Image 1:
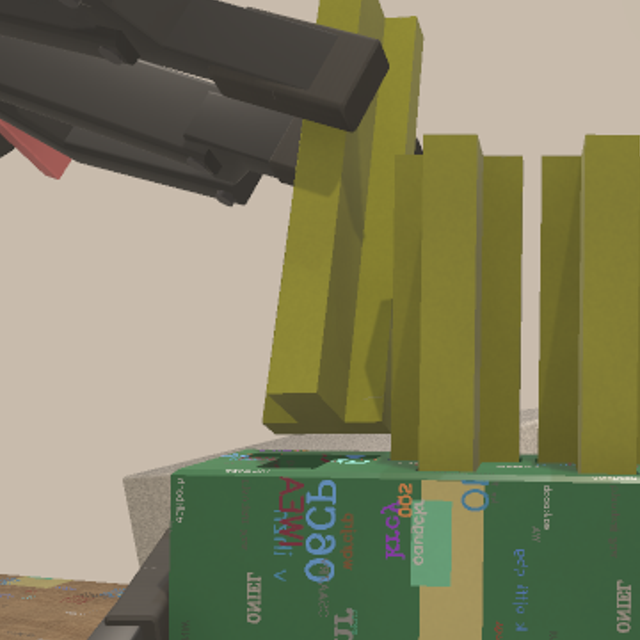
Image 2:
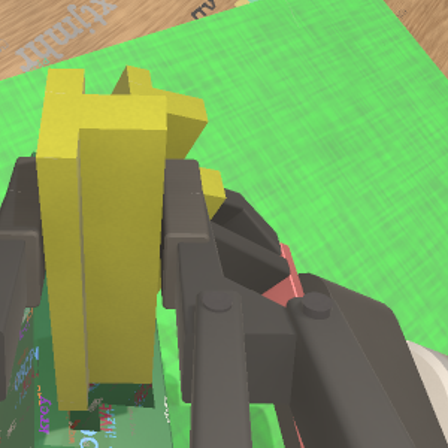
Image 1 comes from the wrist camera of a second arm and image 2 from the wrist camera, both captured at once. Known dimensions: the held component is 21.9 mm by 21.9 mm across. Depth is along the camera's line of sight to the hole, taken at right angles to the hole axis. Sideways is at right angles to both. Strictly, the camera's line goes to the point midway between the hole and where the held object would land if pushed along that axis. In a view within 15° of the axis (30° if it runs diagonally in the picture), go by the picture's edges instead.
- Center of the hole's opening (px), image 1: (302, 460)
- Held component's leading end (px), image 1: (313, 414)
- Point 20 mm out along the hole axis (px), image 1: (303, 341)
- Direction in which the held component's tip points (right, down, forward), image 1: [-0.04, 0.93, -0.38]
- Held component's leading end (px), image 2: (107, 366)
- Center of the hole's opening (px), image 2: (111, 385)
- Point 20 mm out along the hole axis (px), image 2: (141, 344)
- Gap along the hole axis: 0.75 cm
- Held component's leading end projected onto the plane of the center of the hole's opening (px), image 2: (96, 381)
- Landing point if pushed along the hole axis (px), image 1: (312, 458)
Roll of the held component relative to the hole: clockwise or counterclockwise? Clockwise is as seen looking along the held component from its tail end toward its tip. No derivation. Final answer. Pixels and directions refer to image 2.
Clockwise
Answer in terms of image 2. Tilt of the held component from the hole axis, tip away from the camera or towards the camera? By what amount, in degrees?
13 degrees away
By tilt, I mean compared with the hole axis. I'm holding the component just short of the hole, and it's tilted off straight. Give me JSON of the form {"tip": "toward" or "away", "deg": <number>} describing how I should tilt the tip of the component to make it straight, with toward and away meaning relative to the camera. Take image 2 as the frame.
{"tip": "toward", "deg": 13}
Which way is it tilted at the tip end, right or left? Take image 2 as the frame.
right
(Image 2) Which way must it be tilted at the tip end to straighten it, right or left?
left
